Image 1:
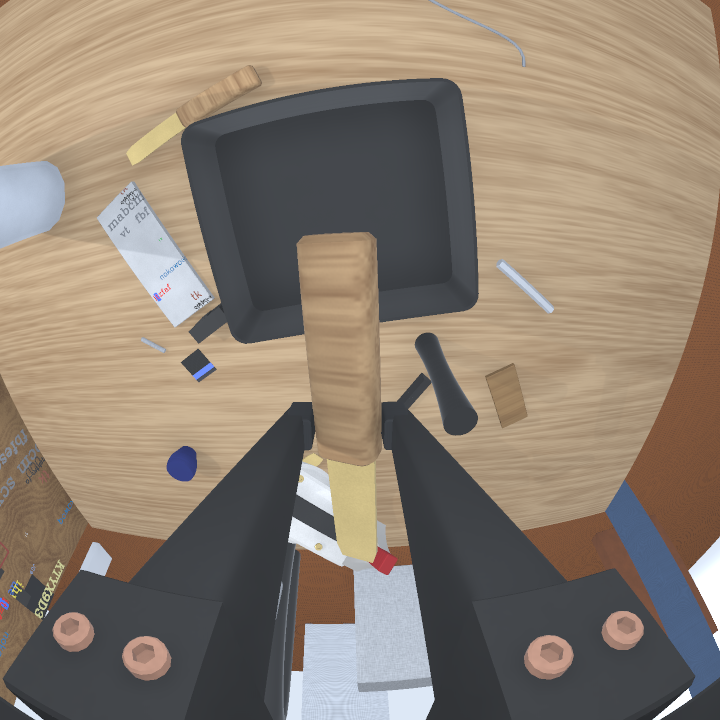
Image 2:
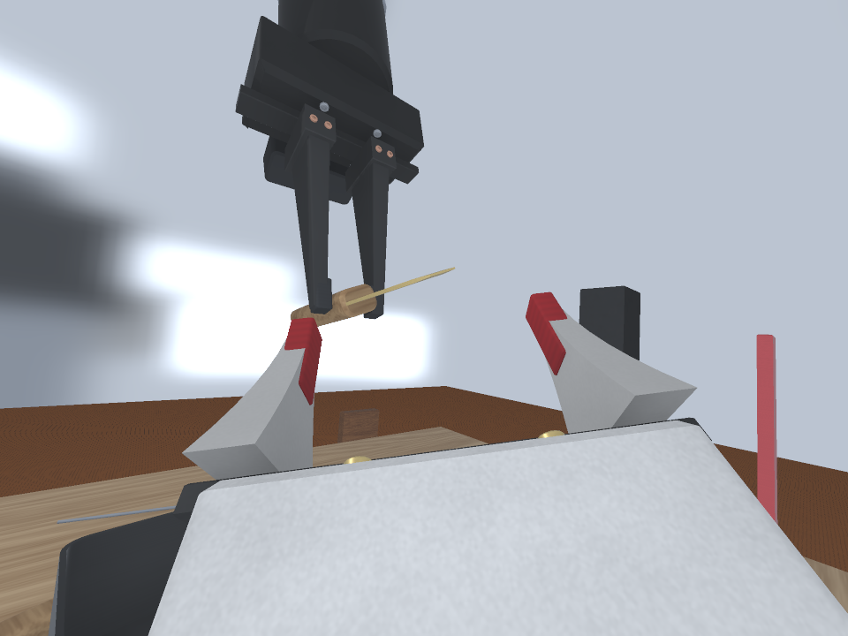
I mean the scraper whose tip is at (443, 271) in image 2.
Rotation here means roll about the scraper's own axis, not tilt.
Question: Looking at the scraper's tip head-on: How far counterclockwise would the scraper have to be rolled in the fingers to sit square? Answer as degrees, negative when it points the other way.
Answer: -22.7

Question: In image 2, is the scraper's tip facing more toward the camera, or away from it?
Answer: toward

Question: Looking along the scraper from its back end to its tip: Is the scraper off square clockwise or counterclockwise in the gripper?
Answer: clockwise

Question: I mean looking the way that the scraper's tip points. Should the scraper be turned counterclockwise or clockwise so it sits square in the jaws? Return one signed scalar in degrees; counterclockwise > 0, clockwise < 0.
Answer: 22.7
